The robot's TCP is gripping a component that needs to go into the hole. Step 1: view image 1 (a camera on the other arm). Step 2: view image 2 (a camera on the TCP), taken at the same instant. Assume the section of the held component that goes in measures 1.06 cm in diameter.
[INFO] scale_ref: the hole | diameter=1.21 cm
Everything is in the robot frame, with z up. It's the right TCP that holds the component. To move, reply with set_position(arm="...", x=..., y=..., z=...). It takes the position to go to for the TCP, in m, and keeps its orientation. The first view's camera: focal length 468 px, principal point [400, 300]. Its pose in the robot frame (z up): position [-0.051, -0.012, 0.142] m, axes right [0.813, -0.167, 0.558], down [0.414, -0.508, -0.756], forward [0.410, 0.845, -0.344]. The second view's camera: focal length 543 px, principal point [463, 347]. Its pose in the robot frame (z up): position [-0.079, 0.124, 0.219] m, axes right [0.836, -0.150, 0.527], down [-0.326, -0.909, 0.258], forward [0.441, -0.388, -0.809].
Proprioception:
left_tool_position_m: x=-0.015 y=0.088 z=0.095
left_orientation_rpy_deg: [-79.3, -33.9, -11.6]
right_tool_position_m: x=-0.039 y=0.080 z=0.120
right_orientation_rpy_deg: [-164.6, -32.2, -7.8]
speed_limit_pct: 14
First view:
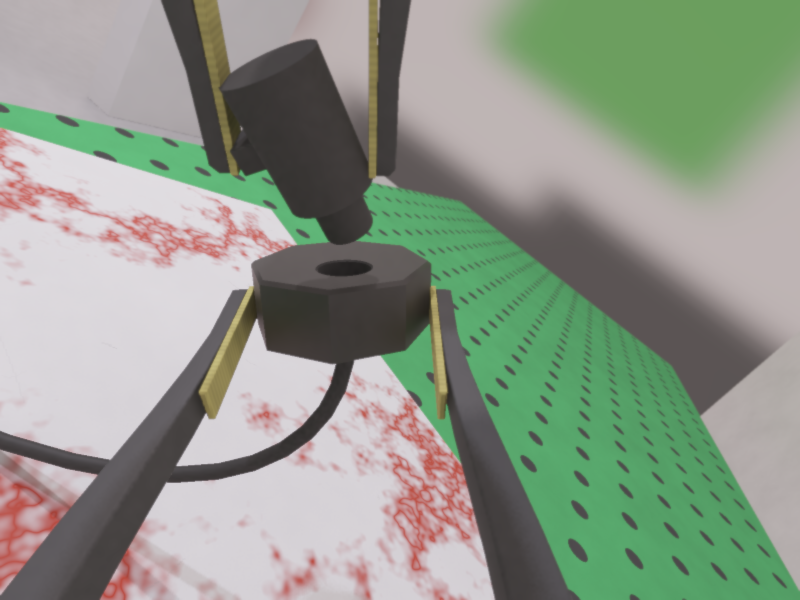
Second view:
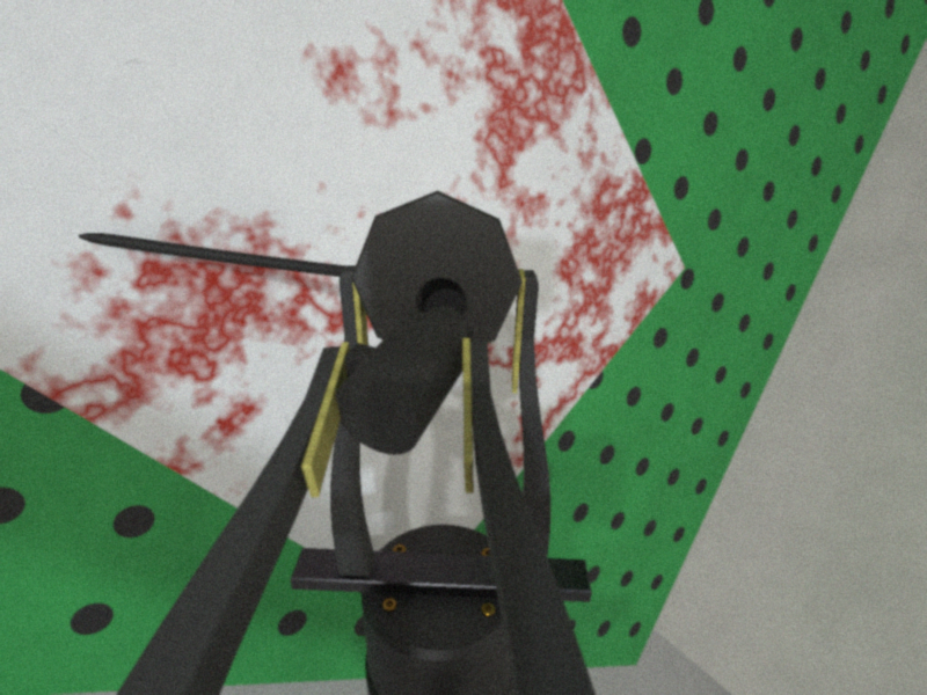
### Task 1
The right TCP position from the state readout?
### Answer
x=-0.039 y=0.080 z=0.120
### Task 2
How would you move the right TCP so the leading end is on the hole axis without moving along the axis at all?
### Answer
set_position(arm="right", x=-0.040, y=0.084, z=0.119)
